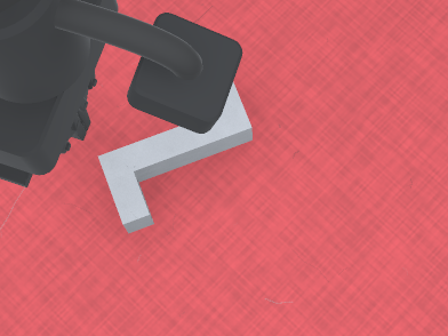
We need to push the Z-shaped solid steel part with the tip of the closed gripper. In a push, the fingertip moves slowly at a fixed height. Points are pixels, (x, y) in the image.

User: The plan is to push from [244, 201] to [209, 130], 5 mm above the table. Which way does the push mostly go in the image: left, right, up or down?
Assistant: up

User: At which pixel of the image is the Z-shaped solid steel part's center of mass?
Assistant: [177, 147]

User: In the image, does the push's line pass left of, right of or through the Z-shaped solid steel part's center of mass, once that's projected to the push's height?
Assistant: Right of it

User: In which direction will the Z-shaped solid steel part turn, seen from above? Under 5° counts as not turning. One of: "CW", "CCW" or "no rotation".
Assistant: CCW
